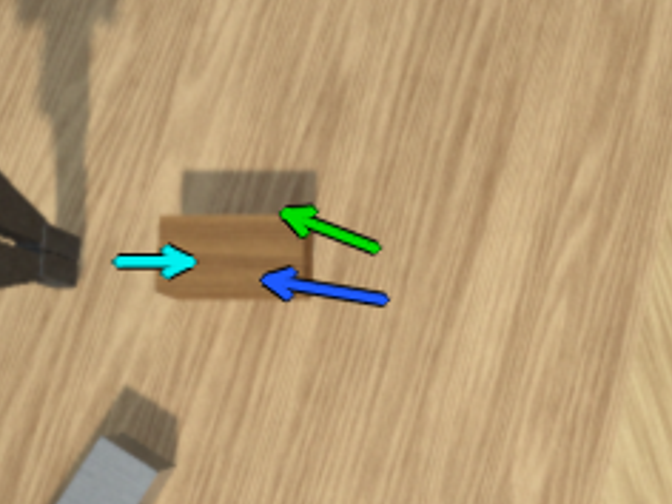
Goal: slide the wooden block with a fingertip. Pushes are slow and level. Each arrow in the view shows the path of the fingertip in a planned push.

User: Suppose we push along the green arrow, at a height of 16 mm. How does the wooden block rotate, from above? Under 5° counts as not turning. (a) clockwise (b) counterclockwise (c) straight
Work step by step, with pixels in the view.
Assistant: The push goes from (375, 248) to (286, 213).
In the view, it goes mostly left.
The center of mass is at (238, 258).
The push's line passes above the center of mass.
Pushing left, above the center of mass, turns it counterclockwise.
Answer: b
